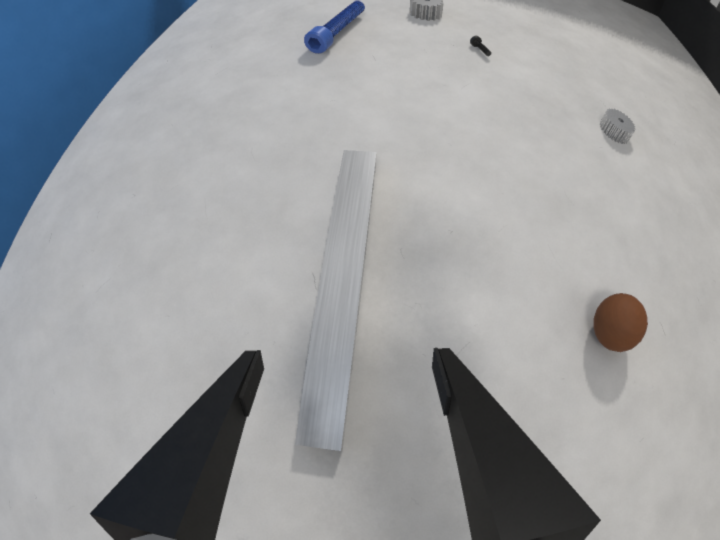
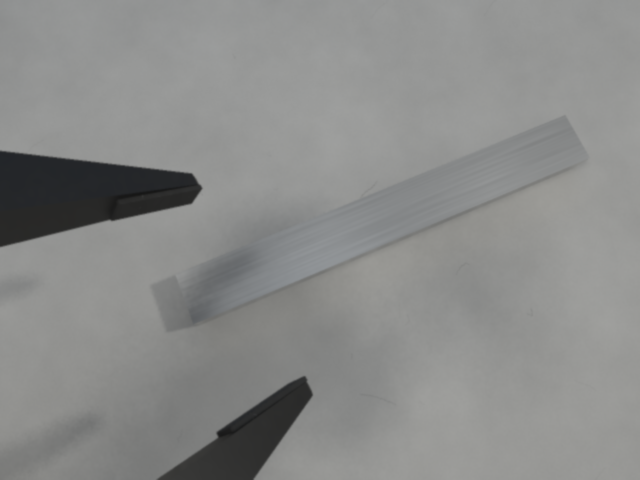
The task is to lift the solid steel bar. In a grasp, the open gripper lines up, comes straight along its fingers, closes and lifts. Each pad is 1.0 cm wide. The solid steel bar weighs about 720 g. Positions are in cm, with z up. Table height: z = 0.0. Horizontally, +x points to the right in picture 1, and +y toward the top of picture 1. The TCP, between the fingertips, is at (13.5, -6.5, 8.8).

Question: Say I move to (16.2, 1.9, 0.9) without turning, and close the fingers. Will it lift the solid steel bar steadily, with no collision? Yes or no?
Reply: No

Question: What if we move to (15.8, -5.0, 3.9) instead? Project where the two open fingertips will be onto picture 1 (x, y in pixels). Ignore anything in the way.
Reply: (330, 353) and (457, 349)

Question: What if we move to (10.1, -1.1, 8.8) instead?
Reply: (207, 245) and (348, 241)

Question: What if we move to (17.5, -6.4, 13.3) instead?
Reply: (355, 323) and (572, 313)

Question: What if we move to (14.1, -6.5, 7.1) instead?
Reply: (285, 368) and (438, 365)

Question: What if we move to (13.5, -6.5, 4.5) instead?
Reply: (284, 377) and (418, 376)

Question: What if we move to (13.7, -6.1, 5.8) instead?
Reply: (283, 365) and (425, 363)

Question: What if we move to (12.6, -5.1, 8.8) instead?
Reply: (244, 325) and (408, 324)

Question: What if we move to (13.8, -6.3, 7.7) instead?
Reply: (275, 360) and (433, 357)
